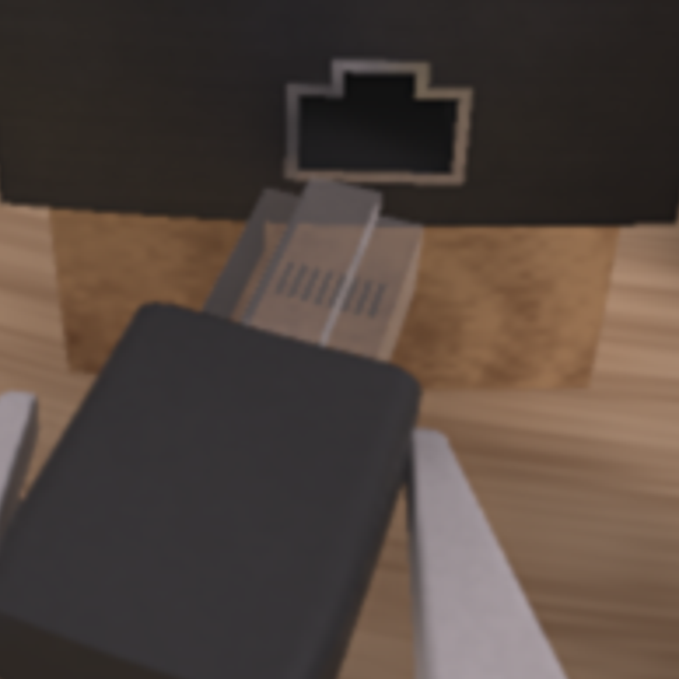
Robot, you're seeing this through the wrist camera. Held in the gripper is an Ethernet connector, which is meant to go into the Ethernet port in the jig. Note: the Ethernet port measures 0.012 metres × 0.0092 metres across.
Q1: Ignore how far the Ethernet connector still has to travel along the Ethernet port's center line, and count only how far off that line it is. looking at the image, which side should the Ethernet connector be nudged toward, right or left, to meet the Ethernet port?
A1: right
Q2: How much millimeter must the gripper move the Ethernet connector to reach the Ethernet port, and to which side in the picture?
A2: 2.7 mm to the right
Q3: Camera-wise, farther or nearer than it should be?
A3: Farther
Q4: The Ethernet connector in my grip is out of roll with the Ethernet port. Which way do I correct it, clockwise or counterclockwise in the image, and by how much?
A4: Counterclockwise, by 3°.
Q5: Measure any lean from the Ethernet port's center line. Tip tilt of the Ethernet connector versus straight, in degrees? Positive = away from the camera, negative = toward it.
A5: -4°
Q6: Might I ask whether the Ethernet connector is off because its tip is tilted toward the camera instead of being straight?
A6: Yes
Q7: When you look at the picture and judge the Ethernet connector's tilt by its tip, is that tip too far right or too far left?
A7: The tip is too far right.
